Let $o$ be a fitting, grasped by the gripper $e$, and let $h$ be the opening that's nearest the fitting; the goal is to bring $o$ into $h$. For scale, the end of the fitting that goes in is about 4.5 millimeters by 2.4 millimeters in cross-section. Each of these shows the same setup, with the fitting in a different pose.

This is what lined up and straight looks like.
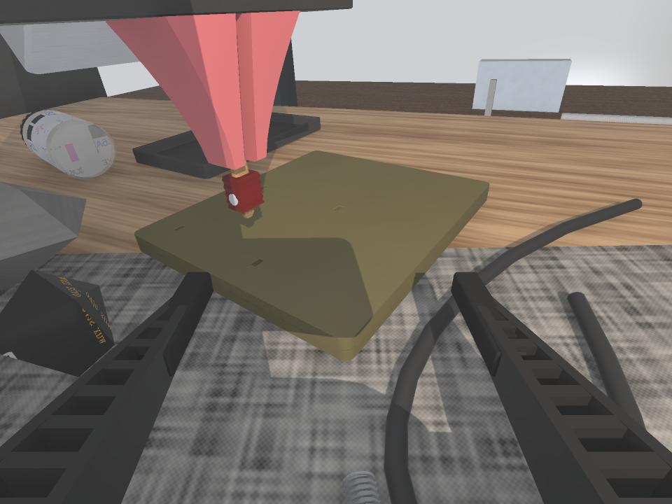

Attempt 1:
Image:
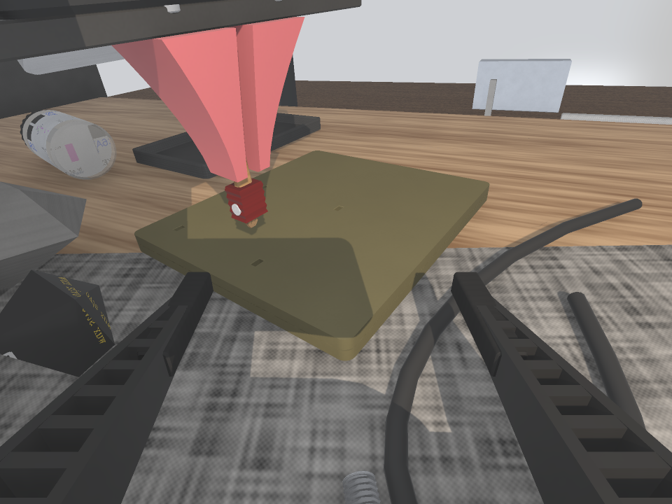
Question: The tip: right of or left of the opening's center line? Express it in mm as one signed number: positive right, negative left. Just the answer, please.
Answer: 0.7

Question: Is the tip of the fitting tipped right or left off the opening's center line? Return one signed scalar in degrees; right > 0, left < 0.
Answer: 1
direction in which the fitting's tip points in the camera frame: [0.07, 0.84, 0.54]

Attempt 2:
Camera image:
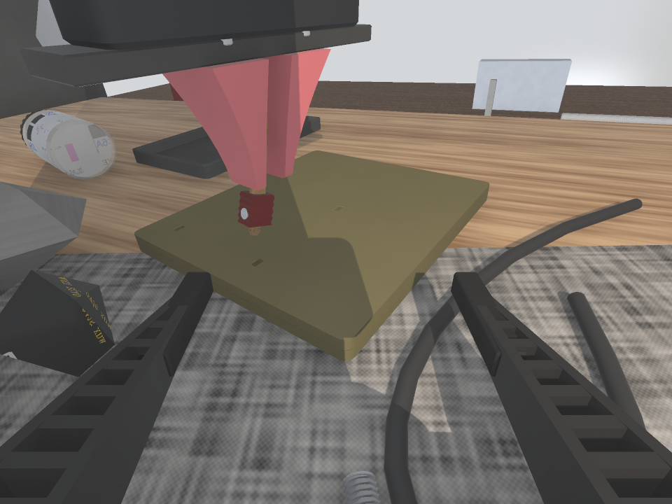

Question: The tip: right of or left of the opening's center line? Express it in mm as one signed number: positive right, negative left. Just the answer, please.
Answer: 0.7

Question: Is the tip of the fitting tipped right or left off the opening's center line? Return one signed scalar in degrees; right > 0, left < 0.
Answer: -15
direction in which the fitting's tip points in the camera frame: [-0.15, 0.94, 0.31]

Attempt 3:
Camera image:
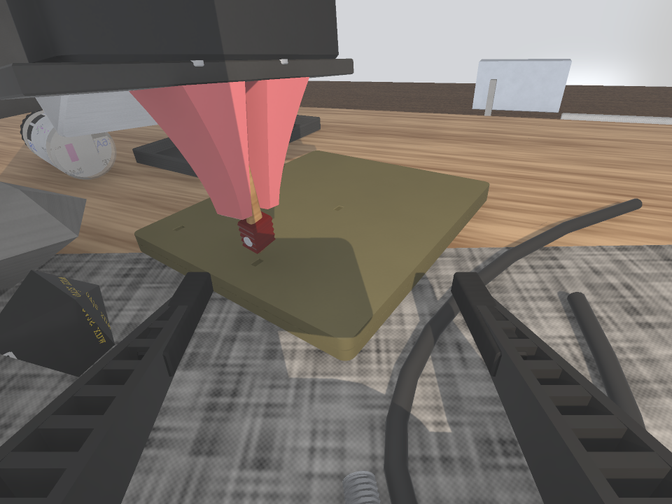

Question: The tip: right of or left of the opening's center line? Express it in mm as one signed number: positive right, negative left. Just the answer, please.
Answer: 2.4
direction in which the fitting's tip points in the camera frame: [0.01, 0.72, 0.69]

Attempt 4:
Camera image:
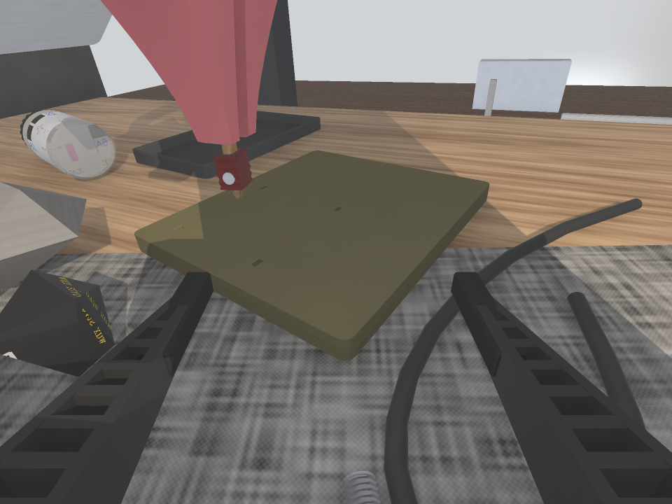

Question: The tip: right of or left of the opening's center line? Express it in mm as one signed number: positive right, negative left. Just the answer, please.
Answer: -1.9

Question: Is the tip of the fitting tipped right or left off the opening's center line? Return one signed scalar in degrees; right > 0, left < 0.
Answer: 0
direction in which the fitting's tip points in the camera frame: [0.06, 0.86, 0.50]

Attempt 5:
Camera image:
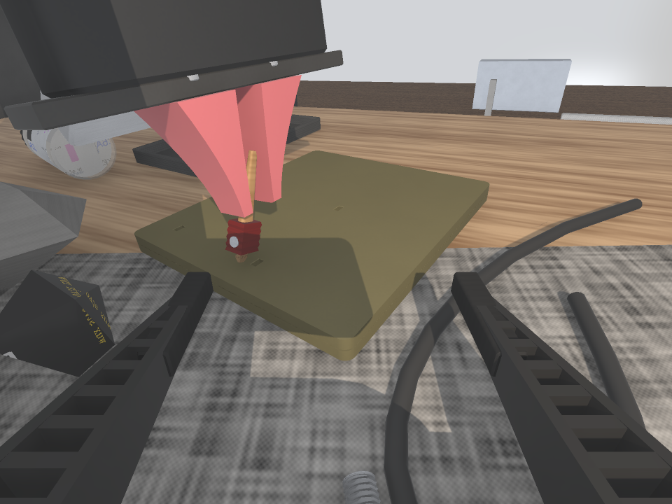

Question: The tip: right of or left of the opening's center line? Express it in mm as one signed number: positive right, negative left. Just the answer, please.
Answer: -6.5

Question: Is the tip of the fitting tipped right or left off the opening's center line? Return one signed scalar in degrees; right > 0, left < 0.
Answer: -17
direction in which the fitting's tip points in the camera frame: [-0.17, 0.95, 0.26]

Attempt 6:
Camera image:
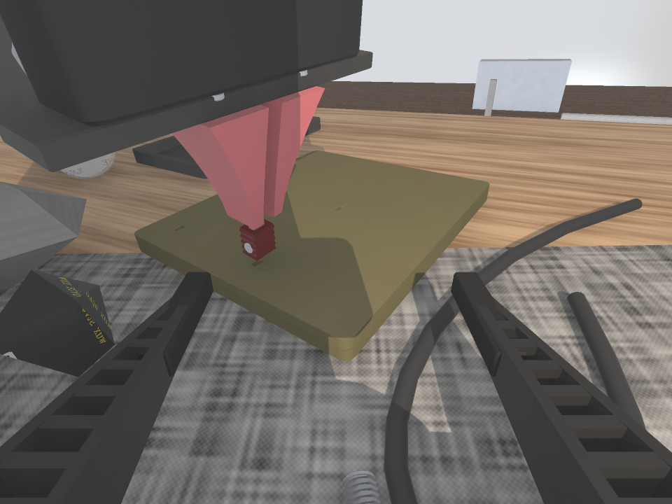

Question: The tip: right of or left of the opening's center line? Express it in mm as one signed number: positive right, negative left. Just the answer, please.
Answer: 1.5

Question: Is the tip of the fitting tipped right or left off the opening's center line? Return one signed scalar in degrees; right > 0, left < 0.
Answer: -3
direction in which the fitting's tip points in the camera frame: [-0.03, 0.79, 0.61]

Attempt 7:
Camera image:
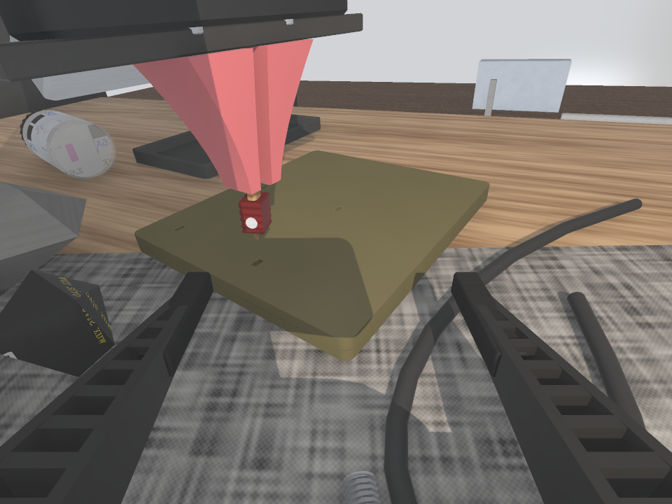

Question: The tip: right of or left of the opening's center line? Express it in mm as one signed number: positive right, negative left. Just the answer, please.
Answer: 2.3

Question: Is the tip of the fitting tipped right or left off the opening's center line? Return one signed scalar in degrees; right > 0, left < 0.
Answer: -3
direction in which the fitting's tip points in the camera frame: [-0.01, 0.86, 0.52]
